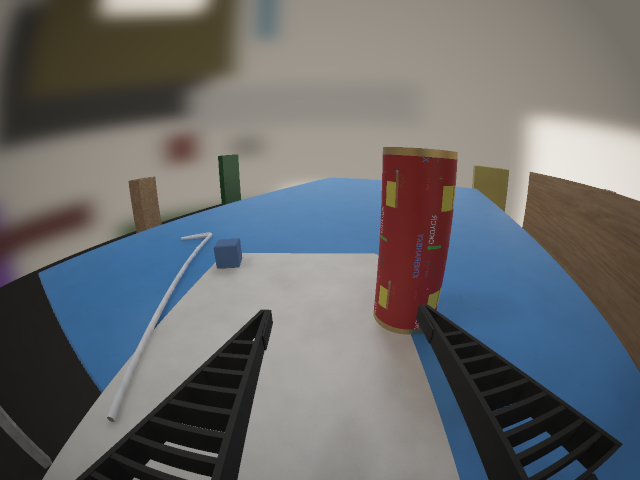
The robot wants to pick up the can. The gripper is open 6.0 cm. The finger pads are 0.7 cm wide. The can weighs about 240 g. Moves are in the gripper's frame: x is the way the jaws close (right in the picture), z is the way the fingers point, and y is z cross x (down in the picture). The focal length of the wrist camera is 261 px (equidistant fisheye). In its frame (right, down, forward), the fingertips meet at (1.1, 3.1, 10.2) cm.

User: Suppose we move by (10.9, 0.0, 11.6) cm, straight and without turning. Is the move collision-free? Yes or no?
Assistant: No

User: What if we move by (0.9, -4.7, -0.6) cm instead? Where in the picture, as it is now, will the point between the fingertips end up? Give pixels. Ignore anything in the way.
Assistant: (380, 200)

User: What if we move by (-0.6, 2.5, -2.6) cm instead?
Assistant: (334, 406)

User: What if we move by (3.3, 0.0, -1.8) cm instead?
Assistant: (440, 338)
